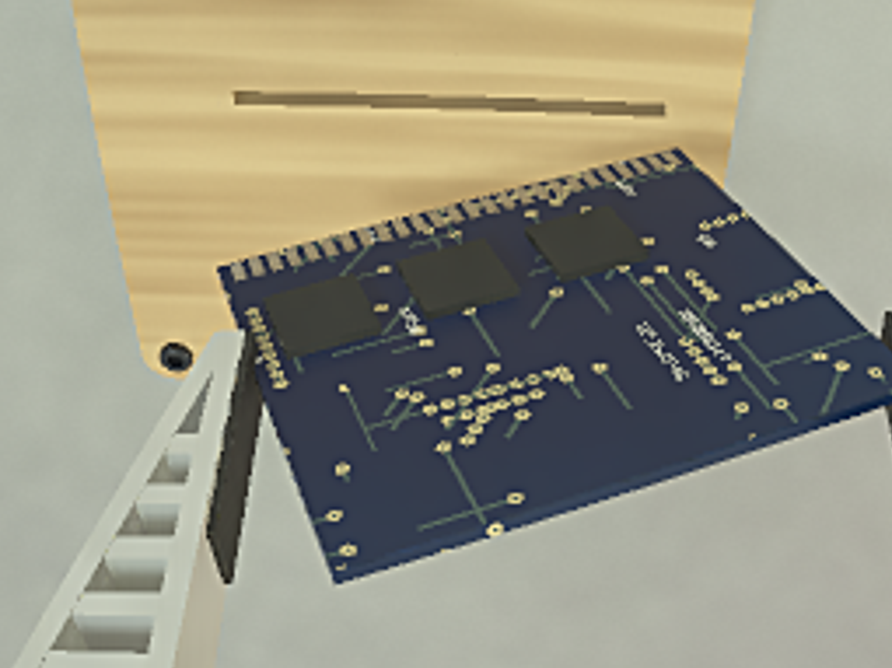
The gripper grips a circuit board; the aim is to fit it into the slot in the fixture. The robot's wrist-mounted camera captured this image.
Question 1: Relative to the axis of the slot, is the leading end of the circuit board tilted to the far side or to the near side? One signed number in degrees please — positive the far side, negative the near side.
14
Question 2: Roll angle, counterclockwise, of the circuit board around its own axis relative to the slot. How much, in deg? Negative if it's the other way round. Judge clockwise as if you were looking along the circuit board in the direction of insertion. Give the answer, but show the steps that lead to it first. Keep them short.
Across its leading end, its midline runs from (224, 270) to (671, 154)
Matched to the slot, that would run from (220, 252) to (671, 171)
So it's rolled about 5° counterclockwise
So: 5
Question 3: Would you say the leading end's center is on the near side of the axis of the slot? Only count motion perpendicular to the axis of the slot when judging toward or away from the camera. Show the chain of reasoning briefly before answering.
Leading end at (455, 209), slot at (449, 102)
Gap along the axis ≈ 24.2 mm
Pushed straight in, it lands at (464, 81)
Its miss has a component of 22.1 px to the near side
Scale that way ≈ 6.54 px/mm
Offset = 22.1 / 6.54 = 3.4 mm
So: Yes
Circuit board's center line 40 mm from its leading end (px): (602, 415)
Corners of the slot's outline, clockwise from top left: (234, 91), (665, 104), (664, 117), (236, 105)
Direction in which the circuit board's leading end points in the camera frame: [-0.35, -0.52, 0.78]
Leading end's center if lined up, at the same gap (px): (439, 231)
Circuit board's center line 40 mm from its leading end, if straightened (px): (439, 500)
